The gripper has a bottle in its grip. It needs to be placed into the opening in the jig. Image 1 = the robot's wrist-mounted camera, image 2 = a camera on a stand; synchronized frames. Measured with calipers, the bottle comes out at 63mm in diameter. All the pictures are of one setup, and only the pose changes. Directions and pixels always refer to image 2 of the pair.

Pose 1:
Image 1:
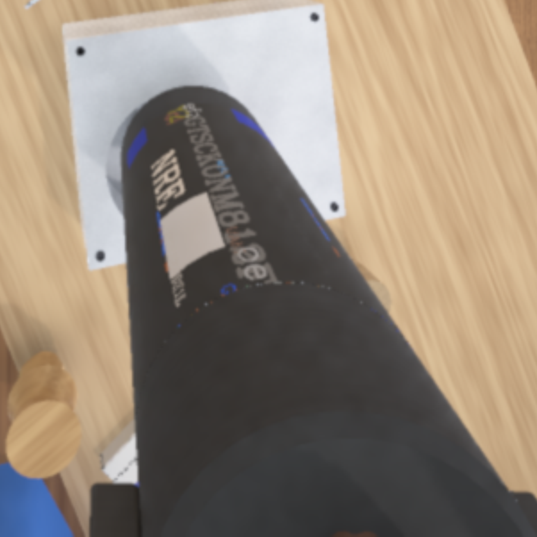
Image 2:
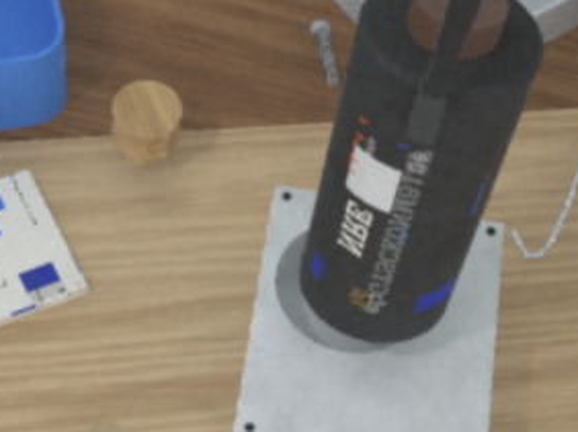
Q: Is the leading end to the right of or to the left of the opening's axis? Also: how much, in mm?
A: right, 9 mm
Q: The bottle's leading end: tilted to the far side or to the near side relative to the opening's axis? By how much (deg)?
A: near side, 9°

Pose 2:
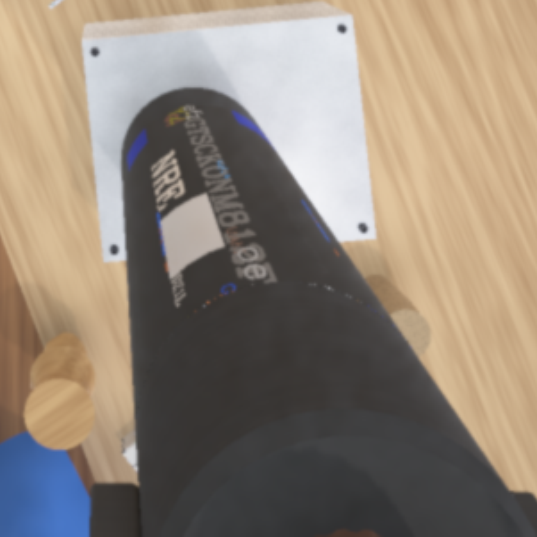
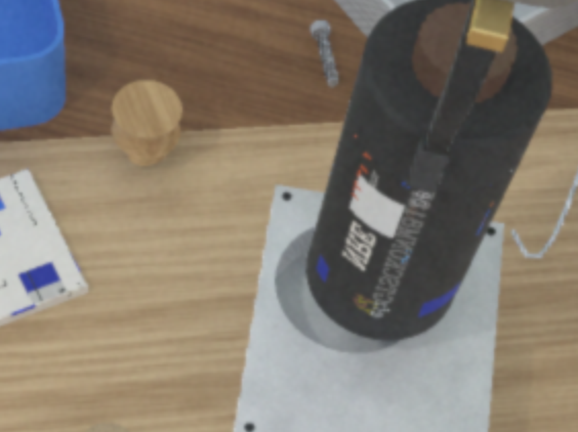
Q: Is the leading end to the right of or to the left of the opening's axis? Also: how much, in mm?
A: right, 10 mm
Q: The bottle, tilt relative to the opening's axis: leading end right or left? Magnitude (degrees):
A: 0°

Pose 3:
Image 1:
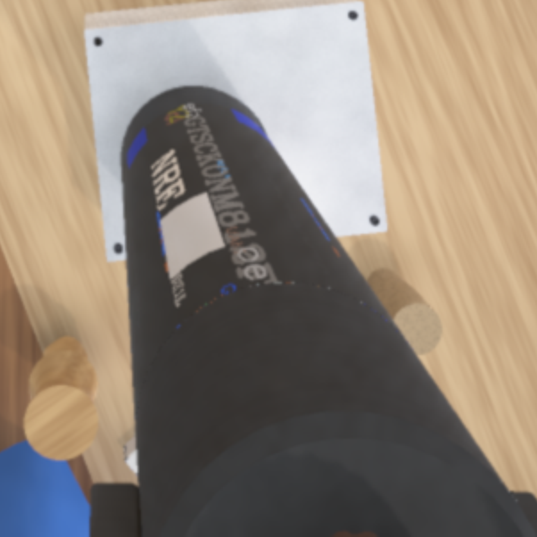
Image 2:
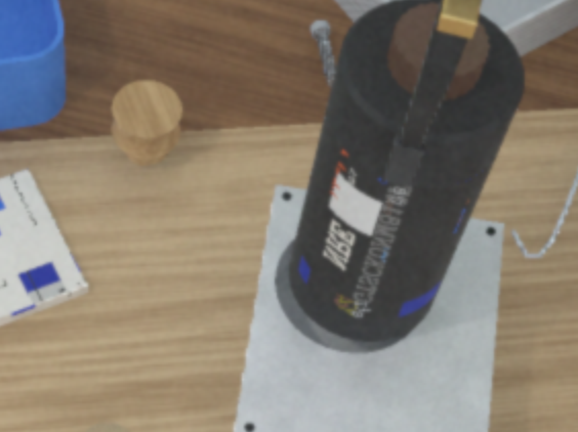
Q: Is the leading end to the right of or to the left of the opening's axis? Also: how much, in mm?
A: right, 3 mm
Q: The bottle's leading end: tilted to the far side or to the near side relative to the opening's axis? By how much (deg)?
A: near side, 2°
